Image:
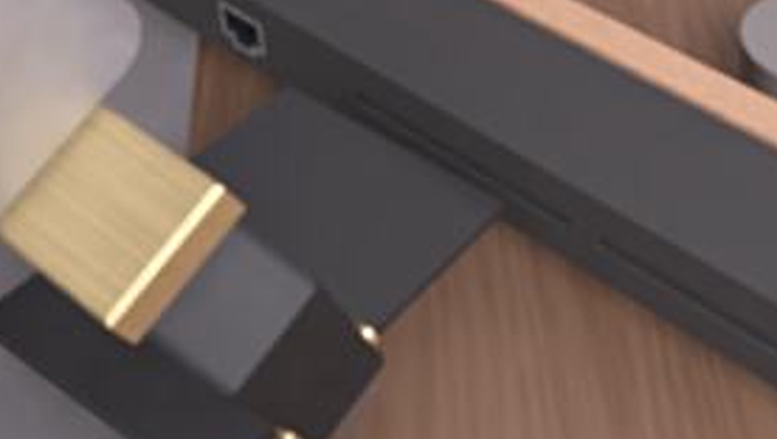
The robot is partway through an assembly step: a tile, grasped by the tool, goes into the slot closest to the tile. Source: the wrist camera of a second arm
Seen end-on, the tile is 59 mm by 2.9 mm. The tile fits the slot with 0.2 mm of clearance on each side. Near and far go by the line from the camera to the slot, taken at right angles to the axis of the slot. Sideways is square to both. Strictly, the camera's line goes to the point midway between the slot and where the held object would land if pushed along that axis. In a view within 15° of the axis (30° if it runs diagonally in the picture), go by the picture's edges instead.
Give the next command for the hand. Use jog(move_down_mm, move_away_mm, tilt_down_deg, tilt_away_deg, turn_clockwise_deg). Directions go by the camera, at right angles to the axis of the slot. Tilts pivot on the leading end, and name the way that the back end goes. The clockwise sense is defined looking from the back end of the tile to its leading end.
jog(10.0, -7.6, -2, 3, 0)
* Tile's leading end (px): [392, 146]
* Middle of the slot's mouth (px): [456, 156]
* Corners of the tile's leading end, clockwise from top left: [288, 85], [506, 202], [505, 212], [289, 95]
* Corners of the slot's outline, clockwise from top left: [354, 90], [569, 218], [568, 229], [355, 101]
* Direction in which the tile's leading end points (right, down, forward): [0.57, -0.51, 0.64]
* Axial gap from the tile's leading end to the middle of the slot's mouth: 6 mm
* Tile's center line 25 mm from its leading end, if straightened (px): [305, 212]
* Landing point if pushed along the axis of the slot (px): [412, 131]
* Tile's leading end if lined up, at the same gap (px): [437, 172]
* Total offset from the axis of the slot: 12 mm
